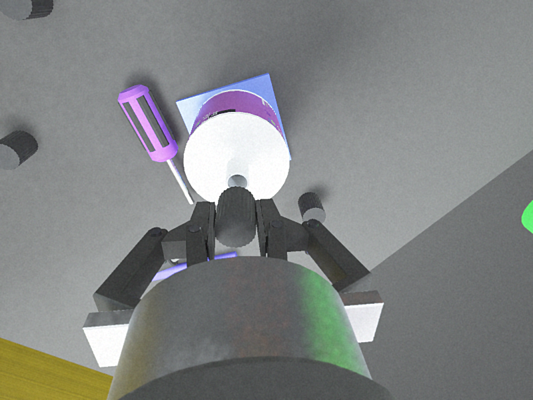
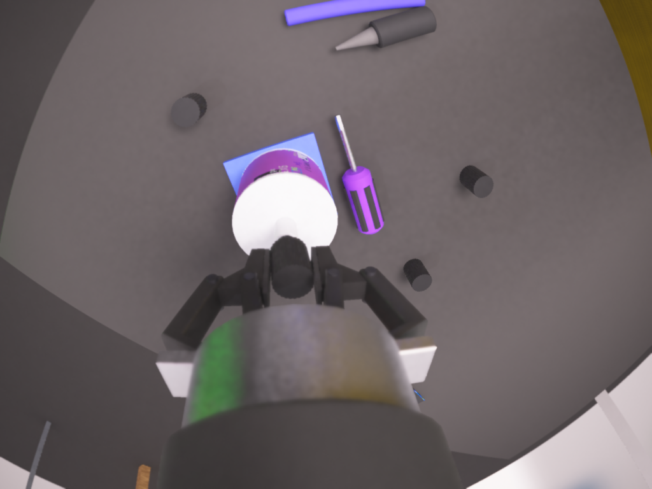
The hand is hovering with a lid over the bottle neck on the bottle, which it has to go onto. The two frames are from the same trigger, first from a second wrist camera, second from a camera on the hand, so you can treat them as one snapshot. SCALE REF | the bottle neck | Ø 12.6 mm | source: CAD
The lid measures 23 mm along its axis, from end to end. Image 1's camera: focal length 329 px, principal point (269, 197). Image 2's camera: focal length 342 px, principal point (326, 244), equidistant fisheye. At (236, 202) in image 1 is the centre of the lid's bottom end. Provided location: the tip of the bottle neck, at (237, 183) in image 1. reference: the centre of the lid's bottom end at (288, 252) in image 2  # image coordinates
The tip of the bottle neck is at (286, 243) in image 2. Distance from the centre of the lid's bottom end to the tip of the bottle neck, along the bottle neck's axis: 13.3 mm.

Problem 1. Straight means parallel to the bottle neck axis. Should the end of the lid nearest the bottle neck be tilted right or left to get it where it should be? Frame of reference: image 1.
left

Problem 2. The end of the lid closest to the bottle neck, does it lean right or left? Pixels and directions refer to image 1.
It leans right.

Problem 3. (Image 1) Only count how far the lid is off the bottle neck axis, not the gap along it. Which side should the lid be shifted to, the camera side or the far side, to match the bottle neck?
The camera side, 3 mm.

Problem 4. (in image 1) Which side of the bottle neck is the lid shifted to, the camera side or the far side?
The far side, 3 mm.
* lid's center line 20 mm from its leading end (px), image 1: (235, 227)
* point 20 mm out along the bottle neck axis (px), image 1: (237, 204)
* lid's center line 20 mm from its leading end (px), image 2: (292, 278)
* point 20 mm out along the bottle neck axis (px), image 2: (288, 266)
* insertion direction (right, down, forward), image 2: [-0.14, -0.52, 0.84]
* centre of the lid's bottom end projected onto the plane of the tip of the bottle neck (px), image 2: (287, 238)
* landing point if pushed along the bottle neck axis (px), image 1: (236, 188)
